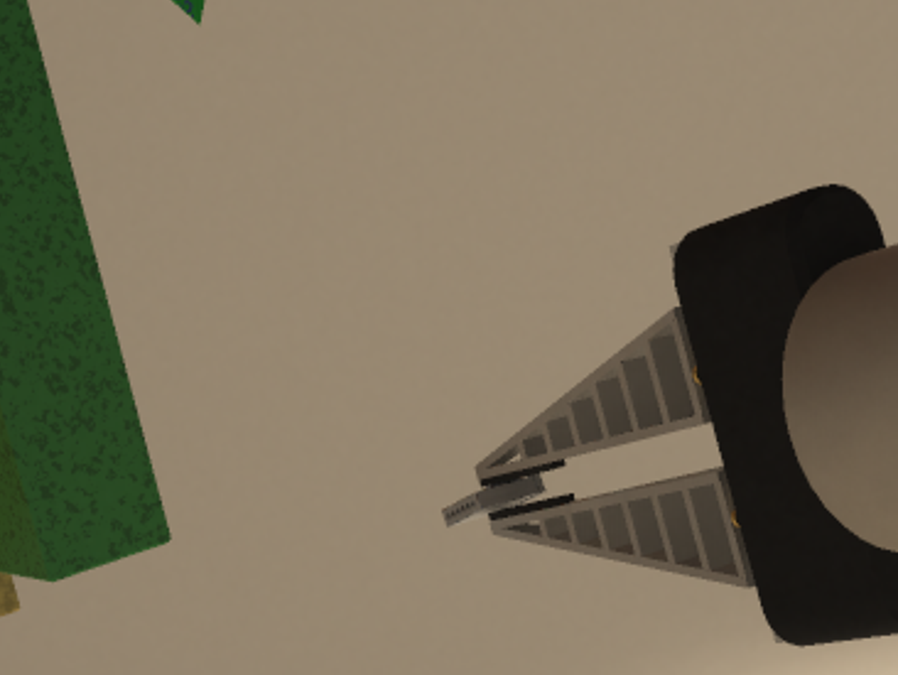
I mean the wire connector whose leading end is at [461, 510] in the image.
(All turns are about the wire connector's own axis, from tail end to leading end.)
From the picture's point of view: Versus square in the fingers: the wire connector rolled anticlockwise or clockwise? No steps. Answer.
anticlockwise

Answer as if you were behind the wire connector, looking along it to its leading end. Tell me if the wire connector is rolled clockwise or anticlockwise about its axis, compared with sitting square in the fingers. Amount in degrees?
8 deg clockwise

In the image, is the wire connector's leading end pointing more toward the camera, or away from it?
toward

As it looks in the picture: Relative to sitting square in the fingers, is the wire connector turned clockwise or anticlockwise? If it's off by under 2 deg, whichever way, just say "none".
anticlockwise
